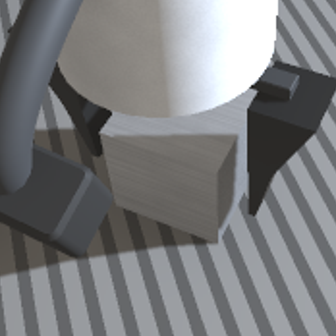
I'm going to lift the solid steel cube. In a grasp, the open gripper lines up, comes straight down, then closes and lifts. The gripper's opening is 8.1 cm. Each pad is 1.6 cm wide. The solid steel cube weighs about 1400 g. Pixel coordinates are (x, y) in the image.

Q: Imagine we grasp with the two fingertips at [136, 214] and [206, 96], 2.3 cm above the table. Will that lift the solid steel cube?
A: Yes
